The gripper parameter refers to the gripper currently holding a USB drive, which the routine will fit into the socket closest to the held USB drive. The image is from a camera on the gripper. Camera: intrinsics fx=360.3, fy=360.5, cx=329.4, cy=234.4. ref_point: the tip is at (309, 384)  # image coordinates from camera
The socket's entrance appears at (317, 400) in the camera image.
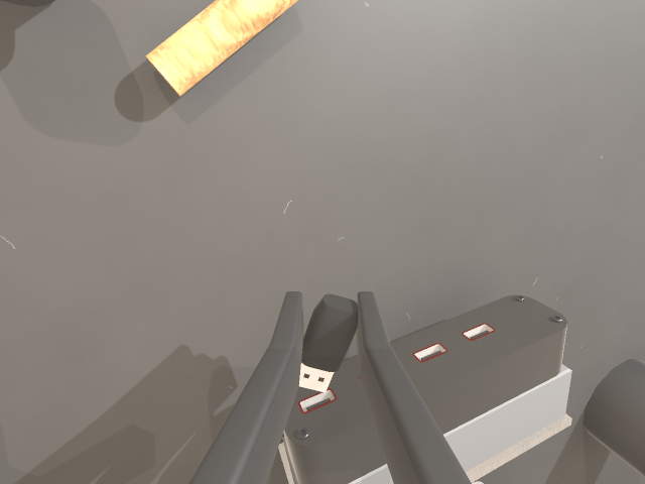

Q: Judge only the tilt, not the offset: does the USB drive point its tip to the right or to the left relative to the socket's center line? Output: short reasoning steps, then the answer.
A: Tip at (309, 384)
30 mm back along its center line: (335, 319)
If it were straight, that would be at (295, 315)
The difference has a component of 37.7 px to the right
At about 3.05 px/mm, that's 37.7 / 3.05 = 12.4 mm
Its back end leans asin(12.4 / 30) = 24° that way, so its tip points to the left
=> left

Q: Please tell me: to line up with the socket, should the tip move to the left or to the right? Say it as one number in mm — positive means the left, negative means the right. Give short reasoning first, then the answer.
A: Tip at (309, 384), socket at (317, 400)
Gap along the axis ≈ 12.1 mm
Pushed straight in, it lands at (314, 409)
Its miss has a component of 4.3 px to the left
Scale that way ≈ 2.67 px/mm
Offset = 4.3 / 2.67 = 1.6 mm
=> -1.6

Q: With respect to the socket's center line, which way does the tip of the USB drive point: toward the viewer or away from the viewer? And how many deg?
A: away, 7°

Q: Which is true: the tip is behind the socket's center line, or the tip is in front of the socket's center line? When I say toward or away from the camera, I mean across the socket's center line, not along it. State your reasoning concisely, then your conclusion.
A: Tip at (309, 384), socket at (317, 400)
Gap along the axis ≈ 12.1 mm
Pushed straight in, it lands at (314, 409)
Its miss has a component of 7.4 px toward the viewer
Scale that way ≈ 2.11 px/mm
Offset = 7.4 / 2.11 = 3.5 mm
=> in front

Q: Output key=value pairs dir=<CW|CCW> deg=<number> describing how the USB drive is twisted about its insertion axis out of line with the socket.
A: dir=CW deg=23

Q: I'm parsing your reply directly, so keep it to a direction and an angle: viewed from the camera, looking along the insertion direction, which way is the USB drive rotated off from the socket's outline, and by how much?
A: clockwise 23°

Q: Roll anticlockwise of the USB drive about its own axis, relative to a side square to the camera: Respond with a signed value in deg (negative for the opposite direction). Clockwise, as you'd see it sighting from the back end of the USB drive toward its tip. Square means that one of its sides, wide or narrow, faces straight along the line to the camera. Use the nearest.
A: 13
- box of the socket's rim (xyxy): [299, 389, 335, 412]
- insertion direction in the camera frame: [0.13, 0.92, 0.38]
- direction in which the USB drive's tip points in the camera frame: [-0.30, 0.87, 0.38]
